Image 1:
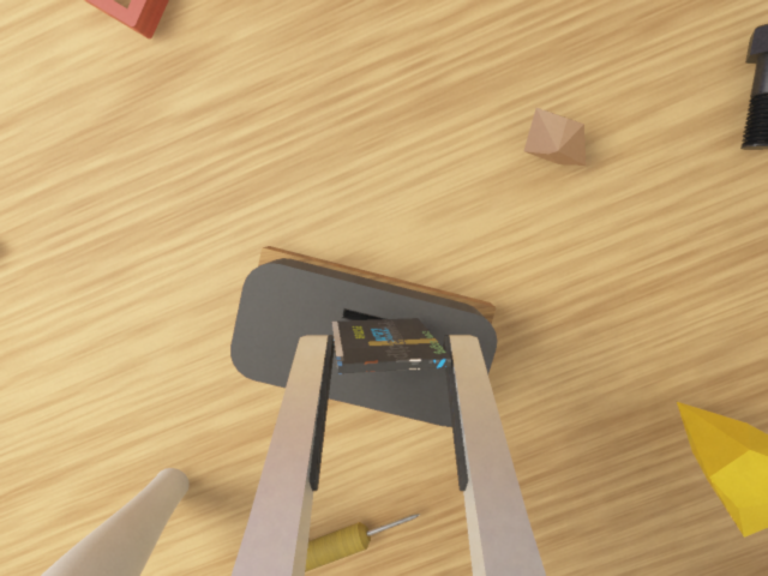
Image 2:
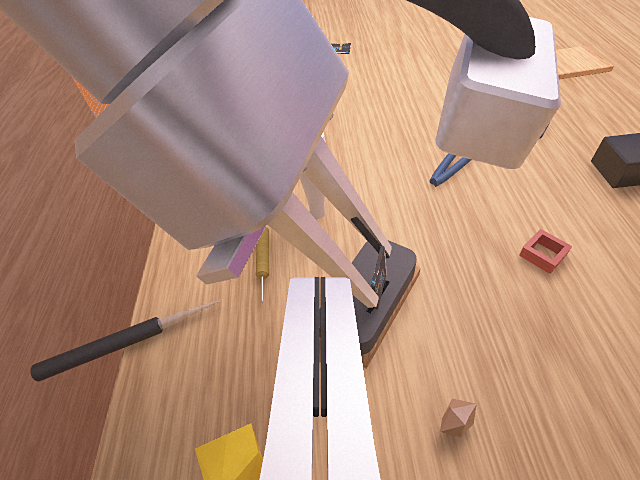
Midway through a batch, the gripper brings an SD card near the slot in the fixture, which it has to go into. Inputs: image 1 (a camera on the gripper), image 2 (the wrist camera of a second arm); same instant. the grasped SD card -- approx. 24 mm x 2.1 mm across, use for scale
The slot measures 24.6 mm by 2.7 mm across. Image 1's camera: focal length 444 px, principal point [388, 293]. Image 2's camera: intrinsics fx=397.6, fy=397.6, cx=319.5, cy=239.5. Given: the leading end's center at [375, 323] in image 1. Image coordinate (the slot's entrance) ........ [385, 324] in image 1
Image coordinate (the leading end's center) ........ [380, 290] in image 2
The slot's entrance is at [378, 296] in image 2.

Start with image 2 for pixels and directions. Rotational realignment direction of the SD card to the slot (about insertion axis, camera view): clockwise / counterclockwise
clockwise
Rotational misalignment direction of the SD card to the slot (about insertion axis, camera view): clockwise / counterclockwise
counterclockwise
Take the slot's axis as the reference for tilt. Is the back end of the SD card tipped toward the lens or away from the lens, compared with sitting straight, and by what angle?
Toward the lens, 9°
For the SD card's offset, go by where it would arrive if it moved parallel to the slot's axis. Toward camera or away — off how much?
3 mm away from the camera.
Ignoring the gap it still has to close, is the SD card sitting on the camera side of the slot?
No
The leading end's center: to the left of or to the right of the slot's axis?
right
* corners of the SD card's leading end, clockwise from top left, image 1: [332, 321], [418, 317], [417, 325], [332, 328]
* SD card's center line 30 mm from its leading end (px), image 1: [394, 362]
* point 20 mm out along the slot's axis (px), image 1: [385, 343]
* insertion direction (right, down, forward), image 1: [0.00, -0.17, 0.99]
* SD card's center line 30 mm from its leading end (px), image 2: [378, 267]
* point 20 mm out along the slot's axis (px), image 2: [379, 277]
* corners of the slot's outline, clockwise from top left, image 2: [385, 280], [389, 281], [370, 313], [366, 311]
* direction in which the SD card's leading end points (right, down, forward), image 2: [0.17, 0.52, 0.84]
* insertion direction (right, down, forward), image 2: [0.08, 0.64, 0.77]
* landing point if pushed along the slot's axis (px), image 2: [380, 292]
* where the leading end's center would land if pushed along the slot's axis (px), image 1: [375, 321]
